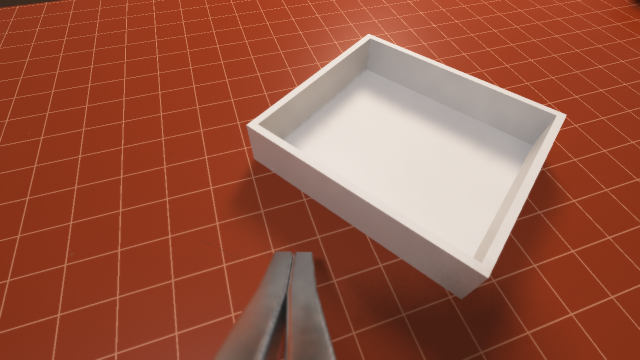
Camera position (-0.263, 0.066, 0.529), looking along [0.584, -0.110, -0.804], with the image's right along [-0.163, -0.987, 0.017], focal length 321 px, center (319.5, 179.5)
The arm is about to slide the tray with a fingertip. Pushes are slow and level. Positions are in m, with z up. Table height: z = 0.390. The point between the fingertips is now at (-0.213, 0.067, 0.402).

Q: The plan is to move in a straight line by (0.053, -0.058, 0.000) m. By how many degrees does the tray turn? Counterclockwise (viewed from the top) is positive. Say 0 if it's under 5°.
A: 0
